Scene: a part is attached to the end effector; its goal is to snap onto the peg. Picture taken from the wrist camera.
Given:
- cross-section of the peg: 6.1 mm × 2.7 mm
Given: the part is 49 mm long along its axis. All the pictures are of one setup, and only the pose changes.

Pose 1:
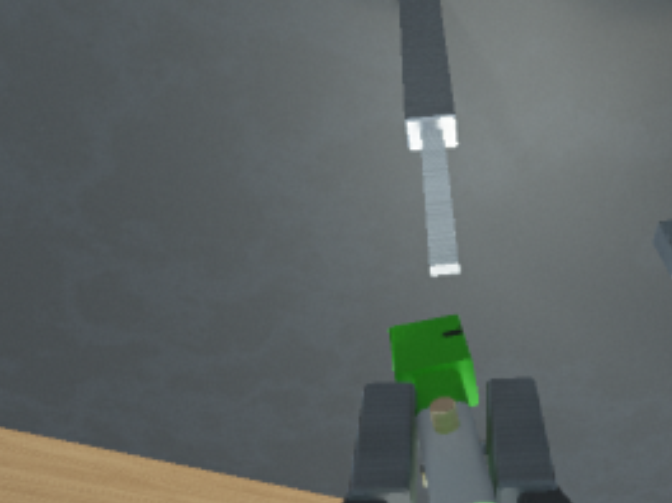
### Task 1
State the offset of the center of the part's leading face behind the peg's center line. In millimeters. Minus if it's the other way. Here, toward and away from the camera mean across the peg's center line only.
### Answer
-5.1
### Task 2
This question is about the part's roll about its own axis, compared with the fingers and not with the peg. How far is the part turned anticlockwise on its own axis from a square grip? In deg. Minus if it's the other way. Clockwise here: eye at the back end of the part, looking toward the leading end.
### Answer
7.0
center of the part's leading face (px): x=427, y=341
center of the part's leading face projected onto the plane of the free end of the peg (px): x=421, y=253
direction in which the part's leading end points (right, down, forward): [-0.22, -0.44, 0.87]

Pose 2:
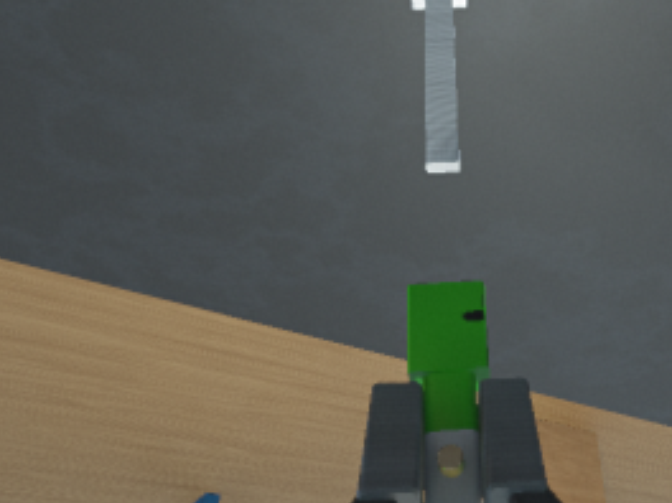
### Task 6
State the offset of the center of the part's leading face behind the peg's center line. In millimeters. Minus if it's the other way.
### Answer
3.1
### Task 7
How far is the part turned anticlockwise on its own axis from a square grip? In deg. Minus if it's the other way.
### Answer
3.0
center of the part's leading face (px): x=447, y=295
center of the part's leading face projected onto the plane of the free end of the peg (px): x=444, y=178
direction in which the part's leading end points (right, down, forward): [-0.08, -0.86, 0.50]

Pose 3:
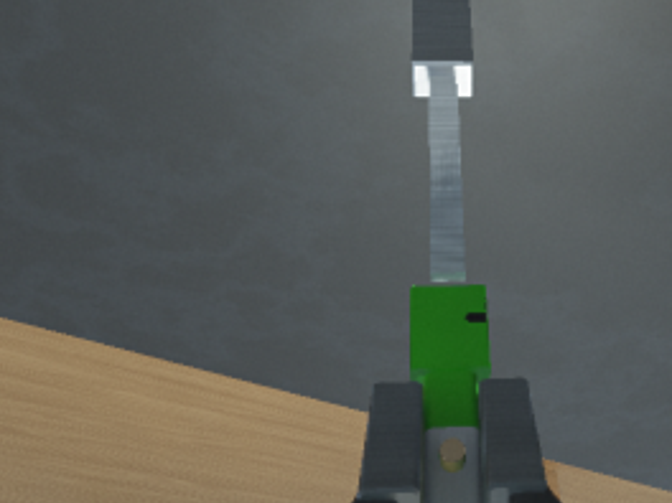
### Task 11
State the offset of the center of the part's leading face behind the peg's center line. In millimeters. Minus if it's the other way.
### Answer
0.0
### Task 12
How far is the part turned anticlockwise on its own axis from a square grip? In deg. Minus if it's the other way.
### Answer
0.0
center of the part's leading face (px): x=448, y=299
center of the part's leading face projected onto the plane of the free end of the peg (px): x=448, y=277
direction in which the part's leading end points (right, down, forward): [-0.08, -0.82, 0.56]

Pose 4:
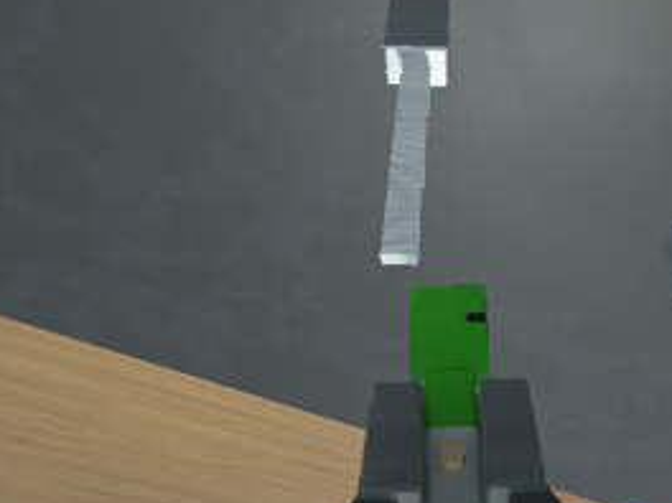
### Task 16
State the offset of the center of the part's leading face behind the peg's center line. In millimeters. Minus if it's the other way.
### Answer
6.1
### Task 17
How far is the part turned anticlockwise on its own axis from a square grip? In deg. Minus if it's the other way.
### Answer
0.0
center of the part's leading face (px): x=448, y=299
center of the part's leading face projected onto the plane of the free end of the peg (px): x=449, y=284
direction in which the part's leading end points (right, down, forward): [-0.08, -0.82, 0.56]

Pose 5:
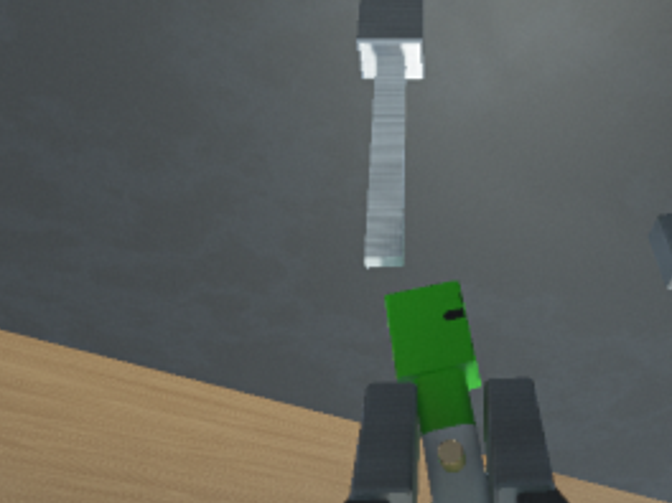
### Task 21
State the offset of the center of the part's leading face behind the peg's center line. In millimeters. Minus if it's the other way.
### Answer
7.3
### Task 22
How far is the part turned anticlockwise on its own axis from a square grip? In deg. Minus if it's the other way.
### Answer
6.4
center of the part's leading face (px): x=425, y=301
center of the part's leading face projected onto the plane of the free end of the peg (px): x=425, y=288
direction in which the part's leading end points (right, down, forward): [-0.22, -0.81, 0.54]
